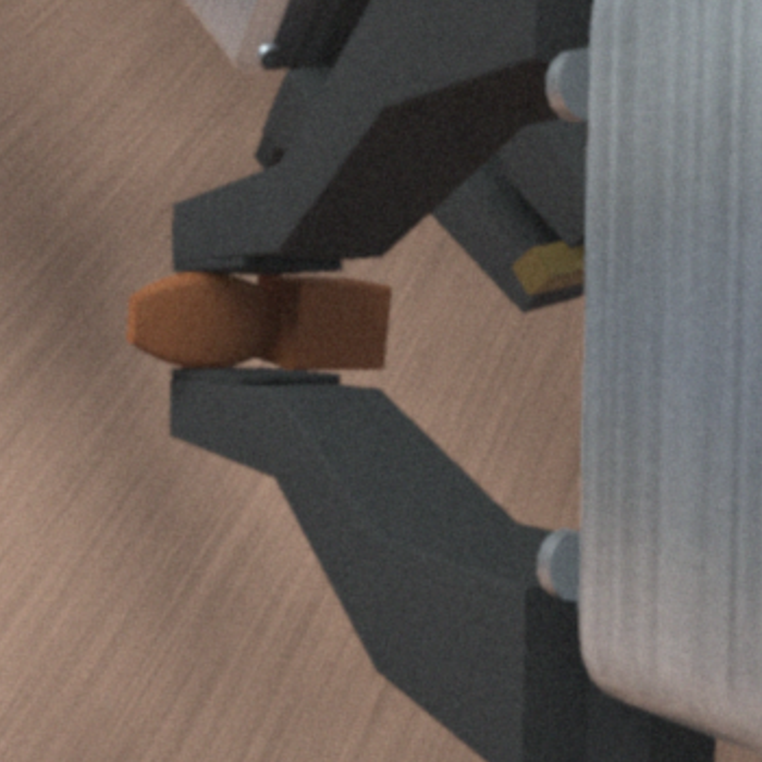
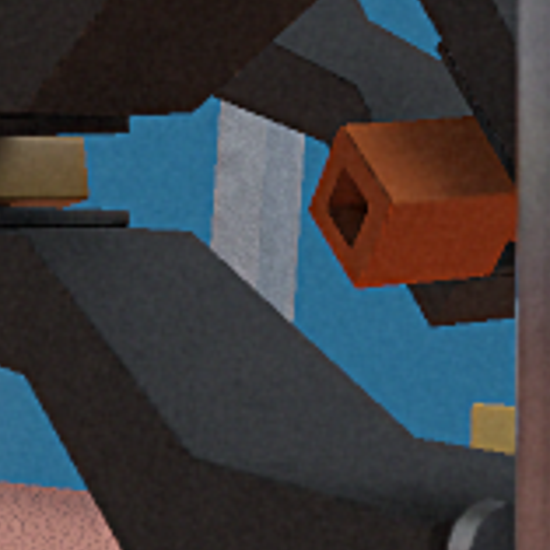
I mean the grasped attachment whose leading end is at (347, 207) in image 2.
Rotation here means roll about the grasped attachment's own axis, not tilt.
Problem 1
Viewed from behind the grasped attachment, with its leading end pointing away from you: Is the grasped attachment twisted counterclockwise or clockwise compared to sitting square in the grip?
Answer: Clockwise
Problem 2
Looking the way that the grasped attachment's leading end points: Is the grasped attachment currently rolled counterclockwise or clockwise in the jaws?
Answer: Clockwise
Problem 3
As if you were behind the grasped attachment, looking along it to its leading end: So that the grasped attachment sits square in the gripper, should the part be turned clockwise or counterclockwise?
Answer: Counterclockwise
